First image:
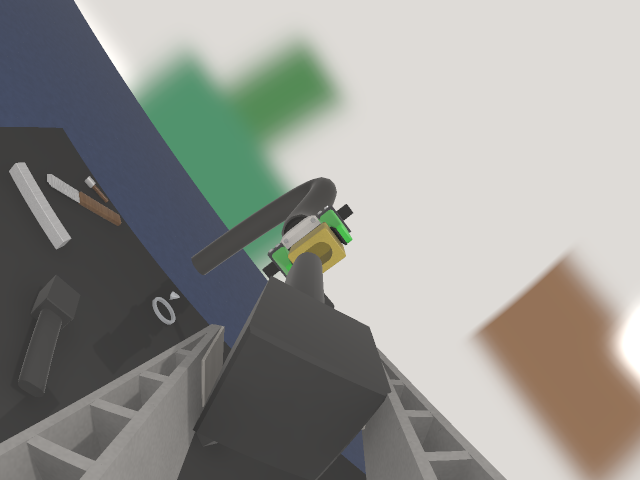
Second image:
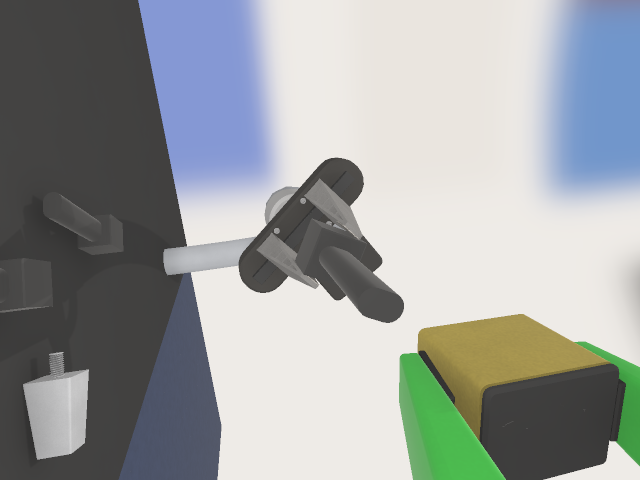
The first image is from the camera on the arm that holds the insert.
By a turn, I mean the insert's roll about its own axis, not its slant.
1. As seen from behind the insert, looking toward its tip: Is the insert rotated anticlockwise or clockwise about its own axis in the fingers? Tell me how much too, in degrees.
Clockwise, 21 degrees
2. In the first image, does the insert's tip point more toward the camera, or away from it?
Away
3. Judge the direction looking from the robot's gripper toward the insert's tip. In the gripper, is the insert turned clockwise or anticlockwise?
Clockwise
